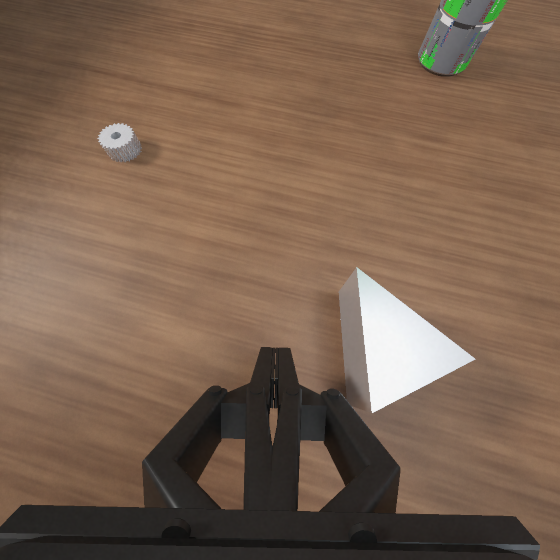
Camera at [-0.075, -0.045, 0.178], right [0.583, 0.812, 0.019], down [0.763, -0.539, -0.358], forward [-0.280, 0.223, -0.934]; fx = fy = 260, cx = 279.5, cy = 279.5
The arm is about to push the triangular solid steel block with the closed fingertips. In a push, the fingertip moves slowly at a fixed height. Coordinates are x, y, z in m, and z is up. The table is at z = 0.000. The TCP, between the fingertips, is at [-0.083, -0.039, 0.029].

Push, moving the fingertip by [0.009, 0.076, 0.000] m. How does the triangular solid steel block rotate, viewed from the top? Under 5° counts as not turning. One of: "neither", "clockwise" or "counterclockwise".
clockwise
